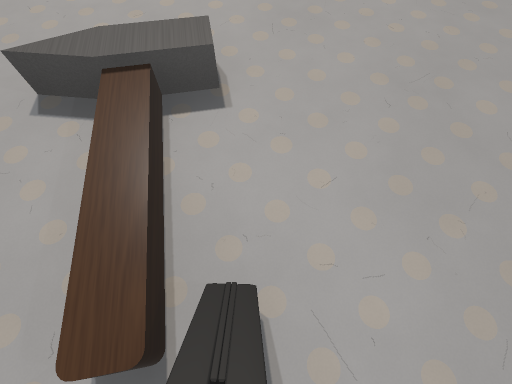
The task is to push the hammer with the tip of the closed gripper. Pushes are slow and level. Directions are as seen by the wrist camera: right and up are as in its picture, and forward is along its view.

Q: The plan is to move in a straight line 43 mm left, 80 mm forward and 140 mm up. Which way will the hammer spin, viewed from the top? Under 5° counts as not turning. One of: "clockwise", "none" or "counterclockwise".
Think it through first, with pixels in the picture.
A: The push goes from [232, 293] to [180, 46].
In the picture, it goes mostly up.
The center of mass is at [138, 68]. Projected to the push's height, it's at [141, 76].
The push's line passes right of the center of mass.
Pushing up, right of the center of mass, turns it counterclockwise.
Answer: counterclockwise
